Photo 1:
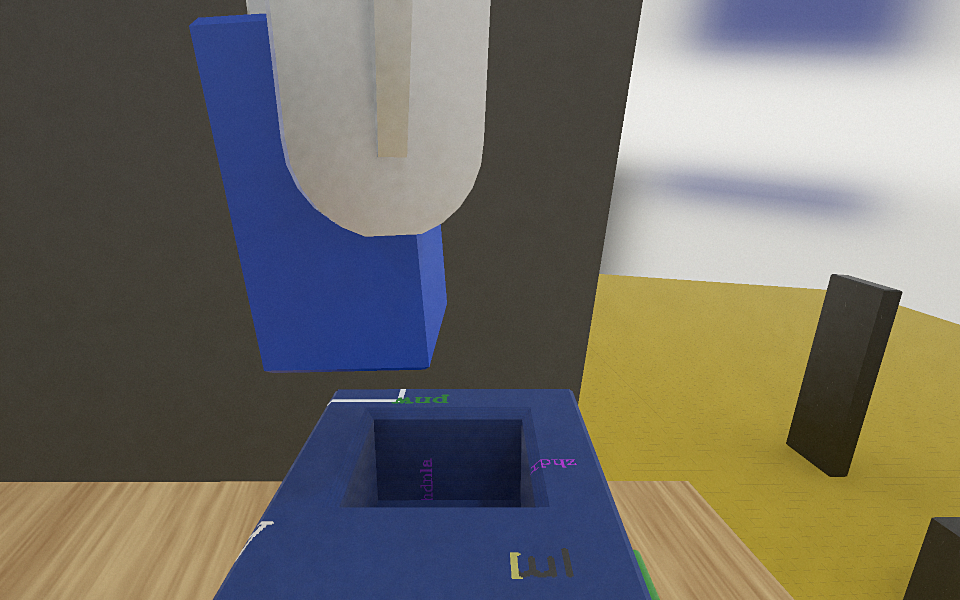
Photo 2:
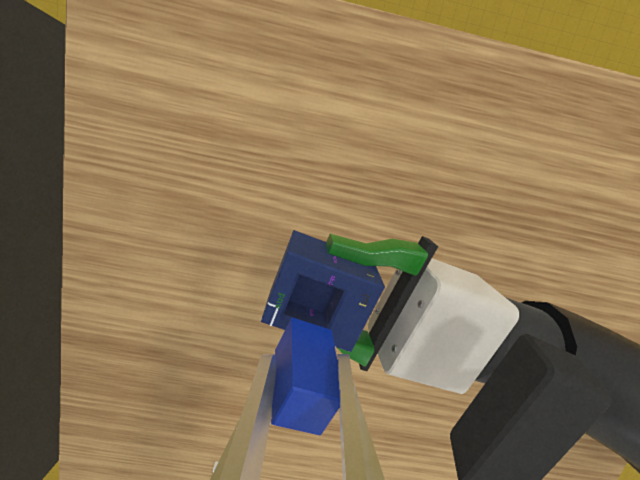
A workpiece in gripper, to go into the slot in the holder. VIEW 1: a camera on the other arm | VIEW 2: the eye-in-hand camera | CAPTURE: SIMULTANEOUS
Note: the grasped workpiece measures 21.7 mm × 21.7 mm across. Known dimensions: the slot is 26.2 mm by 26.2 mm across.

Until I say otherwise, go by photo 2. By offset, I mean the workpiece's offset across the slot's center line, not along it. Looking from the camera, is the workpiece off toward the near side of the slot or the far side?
Far side

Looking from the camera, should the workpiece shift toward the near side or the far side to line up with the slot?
Near side

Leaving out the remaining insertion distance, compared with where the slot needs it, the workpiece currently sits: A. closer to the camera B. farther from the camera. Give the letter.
B

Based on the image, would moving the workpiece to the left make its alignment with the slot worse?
Yes

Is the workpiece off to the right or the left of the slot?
It's off to the left.

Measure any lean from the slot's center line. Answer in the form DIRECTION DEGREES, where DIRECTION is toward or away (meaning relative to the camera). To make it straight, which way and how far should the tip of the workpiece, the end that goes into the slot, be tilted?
away 4.8

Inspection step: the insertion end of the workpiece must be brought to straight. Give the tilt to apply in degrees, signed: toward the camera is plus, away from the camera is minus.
-4.8°

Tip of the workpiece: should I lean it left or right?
Right.

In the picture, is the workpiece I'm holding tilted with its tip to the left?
Yes

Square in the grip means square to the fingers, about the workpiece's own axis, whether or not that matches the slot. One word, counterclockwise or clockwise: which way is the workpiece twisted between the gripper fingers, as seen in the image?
clockwise

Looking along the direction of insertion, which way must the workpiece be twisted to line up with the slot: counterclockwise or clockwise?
counterclockwise

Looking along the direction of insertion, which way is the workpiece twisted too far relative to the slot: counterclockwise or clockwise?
clockwise
